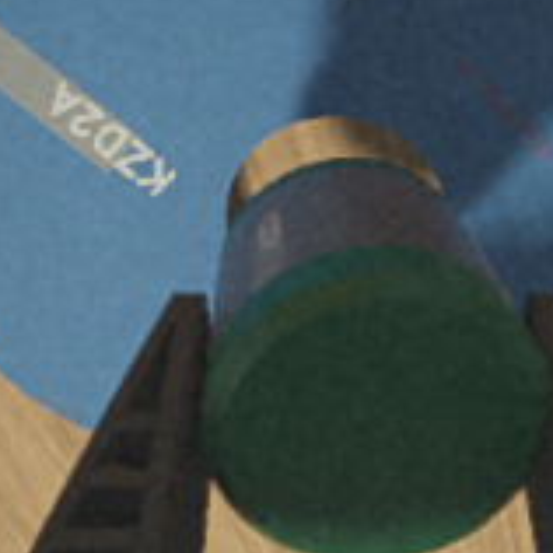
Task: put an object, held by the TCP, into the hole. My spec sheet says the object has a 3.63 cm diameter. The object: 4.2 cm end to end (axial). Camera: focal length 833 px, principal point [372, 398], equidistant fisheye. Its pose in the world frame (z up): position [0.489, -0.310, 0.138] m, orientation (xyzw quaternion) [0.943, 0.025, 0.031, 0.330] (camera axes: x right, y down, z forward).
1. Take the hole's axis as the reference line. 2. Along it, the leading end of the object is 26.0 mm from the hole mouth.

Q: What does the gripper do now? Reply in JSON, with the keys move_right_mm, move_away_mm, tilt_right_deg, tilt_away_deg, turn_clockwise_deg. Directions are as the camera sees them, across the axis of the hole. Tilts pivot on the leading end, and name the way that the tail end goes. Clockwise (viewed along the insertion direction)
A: {"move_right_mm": -1.5, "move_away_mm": 4.1, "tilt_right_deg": -4, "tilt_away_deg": 6, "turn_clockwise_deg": 0}

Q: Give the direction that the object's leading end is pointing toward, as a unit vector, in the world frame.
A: [-0.07, -0.11, -0.99]

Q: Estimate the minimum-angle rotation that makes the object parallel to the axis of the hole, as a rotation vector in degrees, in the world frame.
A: [6, -4, 0]

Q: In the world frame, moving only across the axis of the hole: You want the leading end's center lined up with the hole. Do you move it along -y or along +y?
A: -y

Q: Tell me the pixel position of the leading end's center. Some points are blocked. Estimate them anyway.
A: [345, 275]

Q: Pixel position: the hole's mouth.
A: [334, 220]

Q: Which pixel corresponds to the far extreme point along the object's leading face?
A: [347, 372]

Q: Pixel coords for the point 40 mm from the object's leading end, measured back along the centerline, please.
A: [381, 435]

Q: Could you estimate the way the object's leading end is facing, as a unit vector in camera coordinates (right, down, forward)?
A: [-0.12, -0.53, 0.84]

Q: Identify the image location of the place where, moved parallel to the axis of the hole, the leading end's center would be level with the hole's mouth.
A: [342, 198]
